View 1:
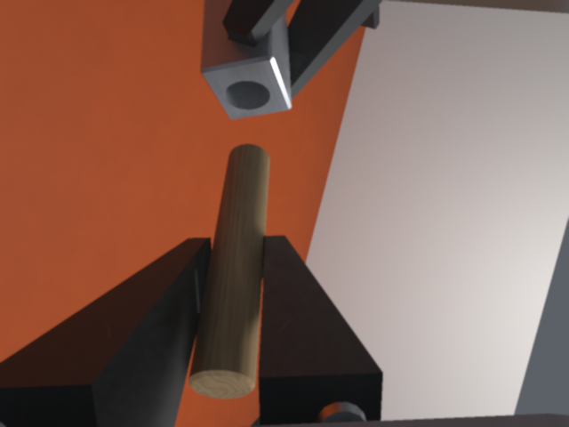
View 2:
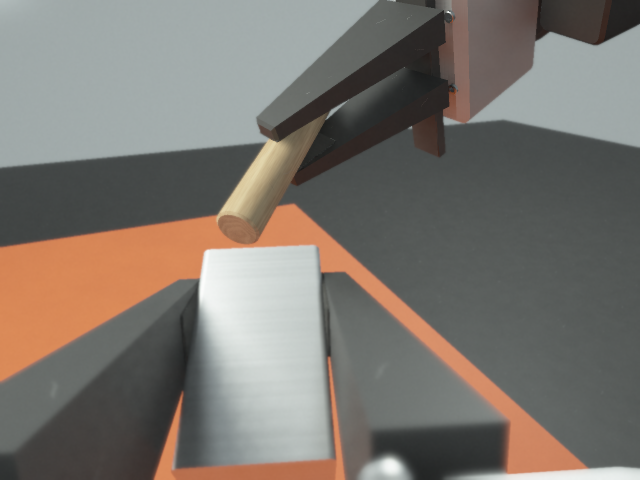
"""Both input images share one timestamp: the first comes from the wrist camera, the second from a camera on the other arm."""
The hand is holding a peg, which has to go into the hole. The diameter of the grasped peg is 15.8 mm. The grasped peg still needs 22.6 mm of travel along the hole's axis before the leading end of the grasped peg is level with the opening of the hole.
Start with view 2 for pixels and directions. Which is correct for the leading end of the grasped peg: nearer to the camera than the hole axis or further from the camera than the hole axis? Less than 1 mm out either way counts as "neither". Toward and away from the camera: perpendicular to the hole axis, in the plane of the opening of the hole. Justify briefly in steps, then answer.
View 2: tip at (236, 230), hole at (260, 277)
View 1: tip at (249, 159), hole at (247, 95)
Let g be the gap along the axis, d the offset away from view 2's camera, and s the offset to the right in view 2
s ≈ -8.4 mm
In view 2 it looks 15.8 mm out along the axis: 0.79 g - 0.62 d - 0.02 s = 15.8
In view 1 it looks 23.4 mm out along the axis: 0.79 g + 0.27 d - 0.55 s = 23.4
Solving: g = 22.6 mm, d = 3.5 mm
Answer: Further
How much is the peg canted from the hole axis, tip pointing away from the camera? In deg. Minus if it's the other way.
6
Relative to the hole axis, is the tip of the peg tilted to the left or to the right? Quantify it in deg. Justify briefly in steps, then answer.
Tip at (236, 230)
50 mm back along its center line: (290, 143)
If it were straight, that would be at (244, 143)
The difference has a component of 45.0 px to the right
At about 2.46 px/mm, that's 45.0 / 2.46 = 18.3 mm
Its back end leans asin(18.3 / 50) = 21° that way, so its tip points to the left
Answer: Left, 21°
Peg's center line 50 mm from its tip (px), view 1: (236, 265)
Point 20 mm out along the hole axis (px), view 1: (247, 140)
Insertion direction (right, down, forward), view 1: [-0.04, -0.92, 0.39]
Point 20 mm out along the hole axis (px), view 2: (262, 230)
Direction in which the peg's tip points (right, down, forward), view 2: [-0.32, 0.70, -0.64]
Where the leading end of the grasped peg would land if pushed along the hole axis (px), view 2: (231, 283)
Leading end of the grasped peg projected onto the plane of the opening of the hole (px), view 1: (249, 110)
